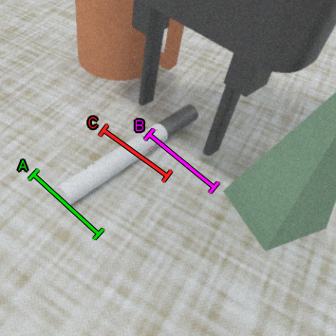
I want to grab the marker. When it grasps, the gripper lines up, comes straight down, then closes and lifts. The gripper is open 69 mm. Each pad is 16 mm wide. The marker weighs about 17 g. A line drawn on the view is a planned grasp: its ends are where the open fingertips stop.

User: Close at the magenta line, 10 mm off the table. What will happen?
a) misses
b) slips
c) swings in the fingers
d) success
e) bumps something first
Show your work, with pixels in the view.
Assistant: Open fingertips: (149, 134) and (214, 187)
Way in: a finger hits the marker at (152, 127).
Answer: e
